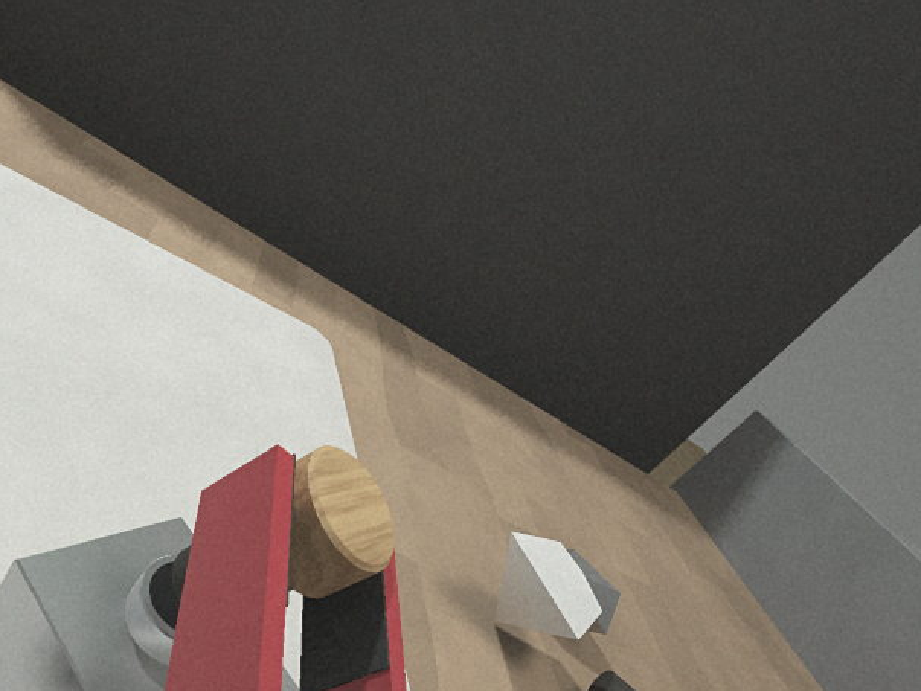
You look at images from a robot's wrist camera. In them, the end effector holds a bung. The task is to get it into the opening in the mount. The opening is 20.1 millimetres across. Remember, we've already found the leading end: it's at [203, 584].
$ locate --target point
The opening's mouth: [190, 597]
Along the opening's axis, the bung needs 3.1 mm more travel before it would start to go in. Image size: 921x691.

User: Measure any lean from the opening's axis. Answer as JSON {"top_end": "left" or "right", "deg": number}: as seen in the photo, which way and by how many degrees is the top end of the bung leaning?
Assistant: {"top_end": "right", "deg": 19}

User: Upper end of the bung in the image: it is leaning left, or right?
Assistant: right

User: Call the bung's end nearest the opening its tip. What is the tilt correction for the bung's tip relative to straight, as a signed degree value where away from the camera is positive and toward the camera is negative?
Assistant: -2°

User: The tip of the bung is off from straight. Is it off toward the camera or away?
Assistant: away

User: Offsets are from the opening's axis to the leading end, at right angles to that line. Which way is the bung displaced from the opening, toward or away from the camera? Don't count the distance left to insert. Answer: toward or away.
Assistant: away

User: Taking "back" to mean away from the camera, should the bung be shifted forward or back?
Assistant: forward
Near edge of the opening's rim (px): [169, 626]
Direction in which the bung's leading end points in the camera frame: [-0.76, 0.49, 0.42]
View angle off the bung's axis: 47°
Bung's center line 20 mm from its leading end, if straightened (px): [246, 527]
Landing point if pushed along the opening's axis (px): [197, 592]
